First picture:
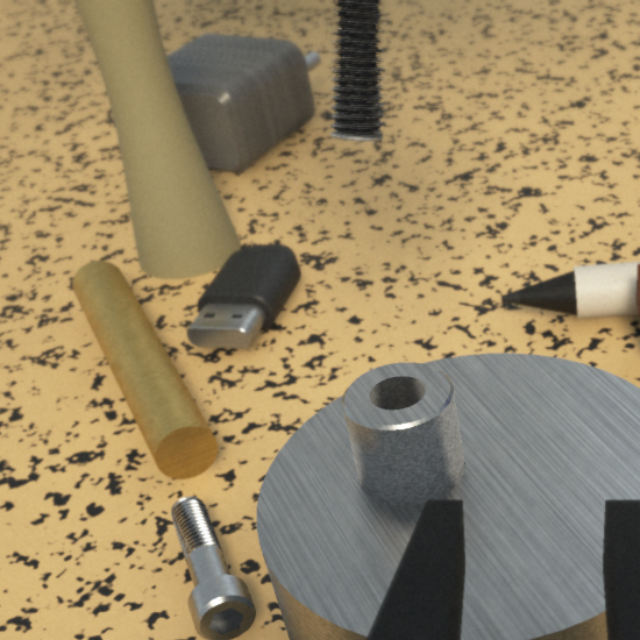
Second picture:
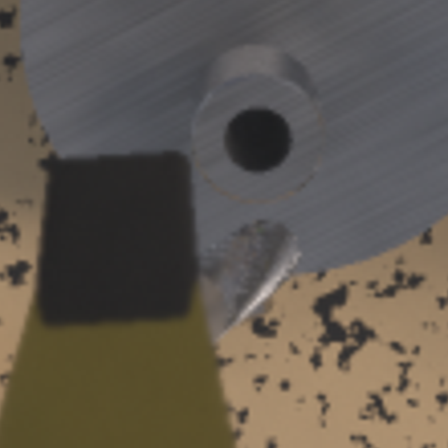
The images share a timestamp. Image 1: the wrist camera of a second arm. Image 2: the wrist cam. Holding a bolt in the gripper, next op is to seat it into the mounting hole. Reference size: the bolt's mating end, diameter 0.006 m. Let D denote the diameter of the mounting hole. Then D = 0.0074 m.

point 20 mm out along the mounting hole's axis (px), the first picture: (372,257)
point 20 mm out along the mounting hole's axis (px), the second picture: (264,202)
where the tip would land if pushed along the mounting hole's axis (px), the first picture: (402,391)
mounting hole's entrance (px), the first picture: (397,392)
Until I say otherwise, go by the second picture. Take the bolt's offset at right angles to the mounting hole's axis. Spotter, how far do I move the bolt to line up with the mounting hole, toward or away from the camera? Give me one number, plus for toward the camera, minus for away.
-0.7 mm
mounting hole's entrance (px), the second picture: (258,140)
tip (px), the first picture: (357,138)
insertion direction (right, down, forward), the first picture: [0.07, 0.77, 0.63]
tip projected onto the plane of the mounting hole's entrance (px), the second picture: (256,134)
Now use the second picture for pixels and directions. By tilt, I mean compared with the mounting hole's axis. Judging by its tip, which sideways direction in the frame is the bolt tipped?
Right
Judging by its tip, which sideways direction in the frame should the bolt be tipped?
Left
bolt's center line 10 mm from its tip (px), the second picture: (232,278)
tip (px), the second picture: (266,252)
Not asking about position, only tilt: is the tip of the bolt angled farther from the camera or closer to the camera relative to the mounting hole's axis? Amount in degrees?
10° farther
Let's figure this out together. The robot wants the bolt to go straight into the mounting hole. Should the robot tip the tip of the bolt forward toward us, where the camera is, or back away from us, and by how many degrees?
Forward toward us, 10 degrees.
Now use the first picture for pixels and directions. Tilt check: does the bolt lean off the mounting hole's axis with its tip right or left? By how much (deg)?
11° left
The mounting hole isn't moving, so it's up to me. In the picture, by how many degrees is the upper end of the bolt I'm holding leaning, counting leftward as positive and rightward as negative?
-11°
